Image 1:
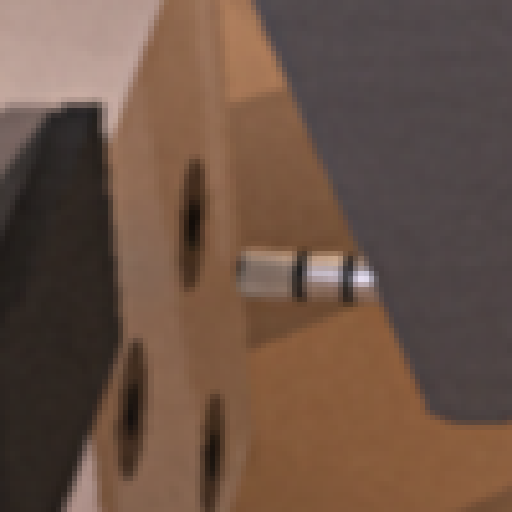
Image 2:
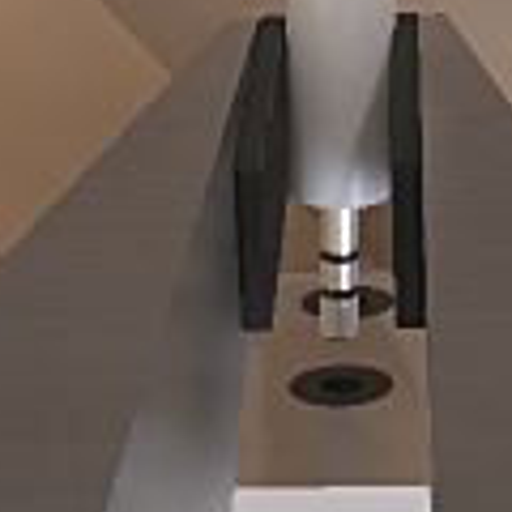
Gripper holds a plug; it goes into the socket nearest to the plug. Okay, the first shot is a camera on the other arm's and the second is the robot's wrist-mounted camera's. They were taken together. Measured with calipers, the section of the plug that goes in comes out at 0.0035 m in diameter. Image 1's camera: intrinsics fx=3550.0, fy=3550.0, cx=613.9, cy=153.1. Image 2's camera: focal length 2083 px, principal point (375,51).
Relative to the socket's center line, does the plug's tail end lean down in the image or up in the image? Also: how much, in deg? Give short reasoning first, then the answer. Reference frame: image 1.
Leading end at (239,272)
10 mm back along its center line: (376,280)
If it were straight, that would be at (377,279)
The difference has a component of 1.3 px down in the image
At about 13.99 px/mm, that's 1.3 / 13.99 = 0.1 mm
Its tail end leans asin(0.1 / 10) = 1° that way, so its leading end points up in the image
Answer: 1° down
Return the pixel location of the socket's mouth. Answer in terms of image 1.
(192,223)
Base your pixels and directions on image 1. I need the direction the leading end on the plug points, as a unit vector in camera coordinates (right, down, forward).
[-0.99, -0.06, 0.12]
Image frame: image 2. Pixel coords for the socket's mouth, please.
(341,385)
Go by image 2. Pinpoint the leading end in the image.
(338,336)
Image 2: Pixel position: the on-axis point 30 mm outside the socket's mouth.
(331,63)
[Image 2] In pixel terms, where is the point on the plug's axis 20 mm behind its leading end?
(339,127)
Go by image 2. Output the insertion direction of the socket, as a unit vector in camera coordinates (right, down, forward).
[0.03, 0.97, 0.24]
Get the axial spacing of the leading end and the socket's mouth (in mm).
3.1
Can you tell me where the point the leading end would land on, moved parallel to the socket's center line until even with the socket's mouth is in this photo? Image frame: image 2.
(339,367)
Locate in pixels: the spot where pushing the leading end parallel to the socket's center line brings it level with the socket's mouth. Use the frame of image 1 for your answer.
(197,269)
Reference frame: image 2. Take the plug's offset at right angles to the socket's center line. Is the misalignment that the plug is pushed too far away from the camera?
Yes
